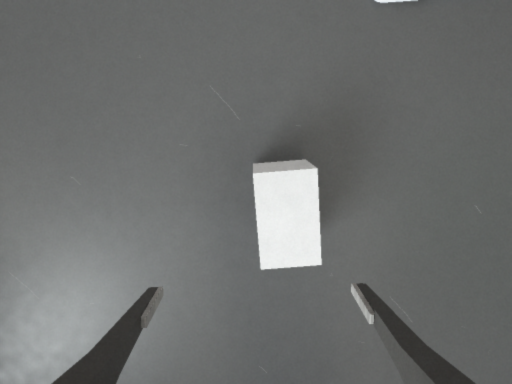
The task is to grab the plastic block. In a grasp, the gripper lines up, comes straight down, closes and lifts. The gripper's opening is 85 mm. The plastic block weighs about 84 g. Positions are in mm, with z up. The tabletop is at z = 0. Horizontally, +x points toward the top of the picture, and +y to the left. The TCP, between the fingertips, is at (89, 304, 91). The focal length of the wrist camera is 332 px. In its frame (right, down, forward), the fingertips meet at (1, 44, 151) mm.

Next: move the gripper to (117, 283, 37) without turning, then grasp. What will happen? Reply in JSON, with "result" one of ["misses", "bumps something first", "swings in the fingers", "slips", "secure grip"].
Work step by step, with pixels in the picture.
Open fingertips: (221, 201) and (364, 198)
Their height above the table: 37 mm
Way in: clear.
The fingers overlap it by 8 mm from their tips.
Width at the pads: 35 mm
Once gripped, the pads press on it head-on.
Weight: about 84 g
Center of mass: (284, 210), 11 mm horizontally from the middle of where it's gripped
The pads can hold that.
Answer: {"result": "secure grip"}

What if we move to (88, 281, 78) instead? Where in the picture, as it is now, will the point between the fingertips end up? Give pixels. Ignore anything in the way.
(304, 278)

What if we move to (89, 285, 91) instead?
(300, 288)

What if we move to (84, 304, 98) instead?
(257, 307)

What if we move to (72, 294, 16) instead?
(270, 258)

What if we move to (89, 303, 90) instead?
(258, 288)

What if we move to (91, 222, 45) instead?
(396, 246)

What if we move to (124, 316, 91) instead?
(230, 213)

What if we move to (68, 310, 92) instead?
(245, 332)
